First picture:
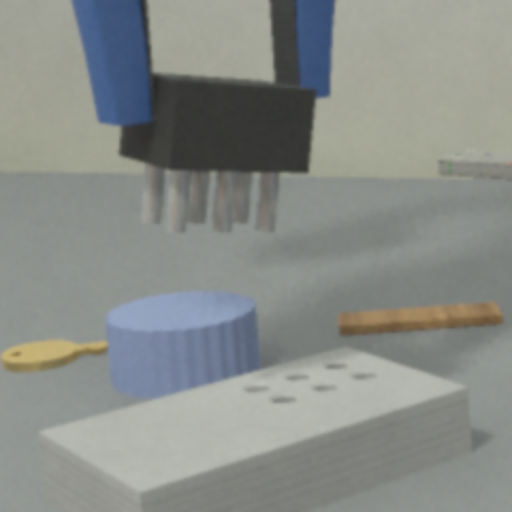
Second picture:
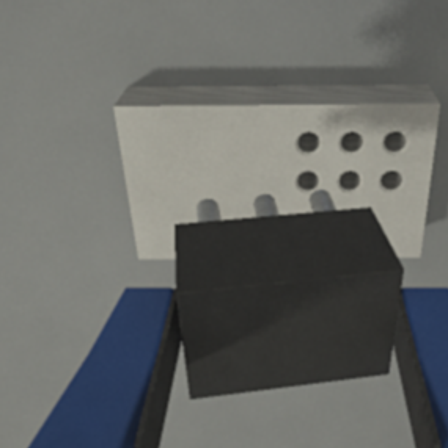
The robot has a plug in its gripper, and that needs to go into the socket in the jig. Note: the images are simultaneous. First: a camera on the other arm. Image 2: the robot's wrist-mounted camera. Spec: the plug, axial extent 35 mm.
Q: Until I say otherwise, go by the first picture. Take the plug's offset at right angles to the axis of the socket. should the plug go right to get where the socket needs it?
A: yes

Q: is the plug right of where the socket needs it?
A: no

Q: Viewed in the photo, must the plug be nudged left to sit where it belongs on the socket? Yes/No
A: No

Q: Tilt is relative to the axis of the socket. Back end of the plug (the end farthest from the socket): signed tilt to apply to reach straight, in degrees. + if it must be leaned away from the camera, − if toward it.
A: -3°

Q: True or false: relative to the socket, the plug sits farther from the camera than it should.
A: False

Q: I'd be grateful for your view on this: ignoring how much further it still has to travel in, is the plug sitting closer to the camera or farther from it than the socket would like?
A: closer

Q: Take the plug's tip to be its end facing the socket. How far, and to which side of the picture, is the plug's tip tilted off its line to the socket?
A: 10° to the left
